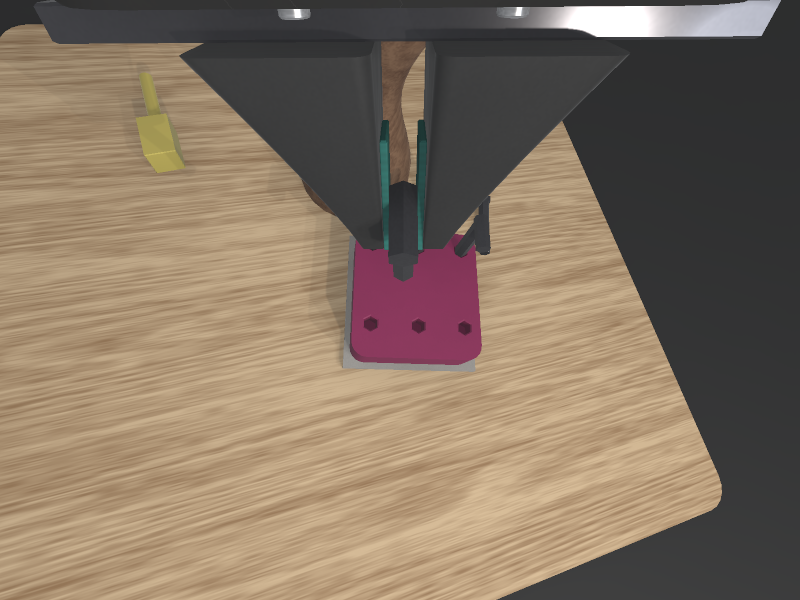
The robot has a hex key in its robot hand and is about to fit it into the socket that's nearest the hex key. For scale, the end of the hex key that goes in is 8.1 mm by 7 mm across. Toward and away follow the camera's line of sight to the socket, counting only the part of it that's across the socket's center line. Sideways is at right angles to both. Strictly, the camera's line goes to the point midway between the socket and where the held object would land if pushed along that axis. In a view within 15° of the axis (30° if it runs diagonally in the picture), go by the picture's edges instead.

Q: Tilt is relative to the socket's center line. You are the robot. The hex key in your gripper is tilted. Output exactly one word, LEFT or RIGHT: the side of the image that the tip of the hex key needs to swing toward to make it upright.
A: LEFT

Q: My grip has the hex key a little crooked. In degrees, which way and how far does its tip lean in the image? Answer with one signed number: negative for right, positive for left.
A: -10.0°

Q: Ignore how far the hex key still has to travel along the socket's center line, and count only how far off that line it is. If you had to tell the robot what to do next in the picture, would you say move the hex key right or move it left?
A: I'd say move it left.

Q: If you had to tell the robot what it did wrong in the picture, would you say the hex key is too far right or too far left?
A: I'd say it's too far right.

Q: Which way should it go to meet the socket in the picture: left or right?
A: Left
